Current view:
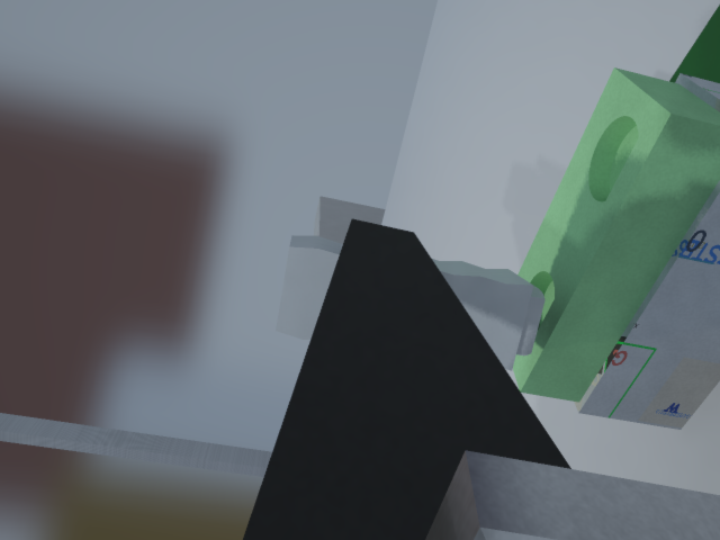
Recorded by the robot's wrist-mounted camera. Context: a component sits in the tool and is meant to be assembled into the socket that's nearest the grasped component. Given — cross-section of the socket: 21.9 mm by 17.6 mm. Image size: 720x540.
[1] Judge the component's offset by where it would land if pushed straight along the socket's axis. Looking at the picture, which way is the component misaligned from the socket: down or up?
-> Down
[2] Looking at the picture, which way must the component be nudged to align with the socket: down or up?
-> Up
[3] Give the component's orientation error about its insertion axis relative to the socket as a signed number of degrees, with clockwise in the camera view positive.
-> -22.6°
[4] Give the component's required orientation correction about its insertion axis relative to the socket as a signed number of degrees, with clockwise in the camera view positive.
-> 22.6°
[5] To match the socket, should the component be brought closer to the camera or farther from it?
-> Farther
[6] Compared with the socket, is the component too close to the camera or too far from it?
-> Too close
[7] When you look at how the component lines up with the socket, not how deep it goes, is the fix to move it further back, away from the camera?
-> Yes
